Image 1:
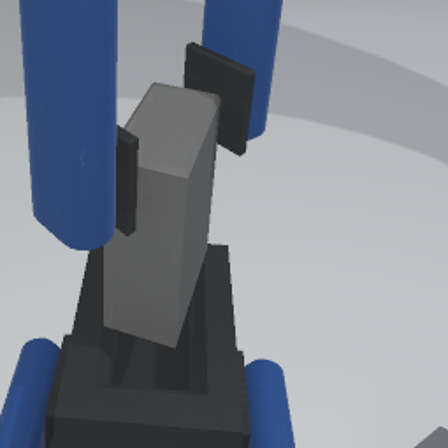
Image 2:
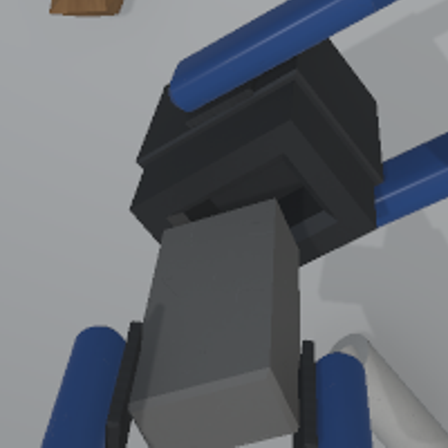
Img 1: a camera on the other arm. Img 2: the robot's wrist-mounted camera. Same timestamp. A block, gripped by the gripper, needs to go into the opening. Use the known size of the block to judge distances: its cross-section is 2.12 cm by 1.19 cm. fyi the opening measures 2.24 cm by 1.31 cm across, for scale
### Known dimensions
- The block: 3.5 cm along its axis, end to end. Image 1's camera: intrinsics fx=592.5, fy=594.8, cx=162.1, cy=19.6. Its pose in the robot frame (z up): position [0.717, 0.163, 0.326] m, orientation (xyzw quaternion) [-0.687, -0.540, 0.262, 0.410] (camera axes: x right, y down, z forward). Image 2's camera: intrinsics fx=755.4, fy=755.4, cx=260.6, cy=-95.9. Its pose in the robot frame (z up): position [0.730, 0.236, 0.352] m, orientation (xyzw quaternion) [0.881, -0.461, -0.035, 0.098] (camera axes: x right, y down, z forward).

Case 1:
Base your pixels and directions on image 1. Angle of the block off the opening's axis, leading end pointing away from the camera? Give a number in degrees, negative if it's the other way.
3

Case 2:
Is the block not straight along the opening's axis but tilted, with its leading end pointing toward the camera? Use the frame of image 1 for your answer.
No

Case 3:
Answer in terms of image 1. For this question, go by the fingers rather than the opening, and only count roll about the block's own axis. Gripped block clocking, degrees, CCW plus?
+27°

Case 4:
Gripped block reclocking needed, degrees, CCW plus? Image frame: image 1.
-27°

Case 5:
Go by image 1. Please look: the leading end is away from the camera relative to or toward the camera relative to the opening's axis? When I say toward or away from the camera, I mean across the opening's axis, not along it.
Away

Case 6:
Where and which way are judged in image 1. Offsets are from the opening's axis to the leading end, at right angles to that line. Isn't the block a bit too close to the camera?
No

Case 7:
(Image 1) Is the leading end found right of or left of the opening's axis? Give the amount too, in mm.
Right, 0.2 mm

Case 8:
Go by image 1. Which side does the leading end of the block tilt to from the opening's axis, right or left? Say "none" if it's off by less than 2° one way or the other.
none

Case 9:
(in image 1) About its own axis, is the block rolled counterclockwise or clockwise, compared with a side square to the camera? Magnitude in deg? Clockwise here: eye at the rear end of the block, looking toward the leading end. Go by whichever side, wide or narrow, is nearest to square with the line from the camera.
Clockwise, 15°

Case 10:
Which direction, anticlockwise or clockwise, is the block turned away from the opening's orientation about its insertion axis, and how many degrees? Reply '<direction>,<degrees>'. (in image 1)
clockwise,15

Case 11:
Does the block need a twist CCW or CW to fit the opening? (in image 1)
It needs a 15° twist CCW.
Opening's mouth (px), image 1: (155, 316)
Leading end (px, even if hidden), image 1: (159, 287)
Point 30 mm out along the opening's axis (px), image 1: (167, 168)
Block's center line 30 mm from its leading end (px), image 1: (166, 145)
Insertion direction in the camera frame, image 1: [-0.06, 0.92, 0.38]
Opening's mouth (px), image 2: (251, 219)
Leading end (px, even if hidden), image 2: (231, 237)
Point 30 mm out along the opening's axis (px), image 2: (229, 368)
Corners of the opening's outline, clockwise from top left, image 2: (181, 220), (281, 166), (323, 218), (223, 269)
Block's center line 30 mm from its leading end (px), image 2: (215, 392)
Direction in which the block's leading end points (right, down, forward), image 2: [0.04, -0.31, 0.95]
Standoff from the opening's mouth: 2.5 mm
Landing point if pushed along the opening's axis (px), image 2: (233, 227)
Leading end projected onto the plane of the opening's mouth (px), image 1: (158, 298)

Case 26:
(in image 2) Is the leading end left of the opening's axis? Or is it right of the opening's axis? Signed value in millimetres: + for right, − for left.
-3.0

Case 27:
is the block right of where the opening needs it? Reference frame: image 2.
no
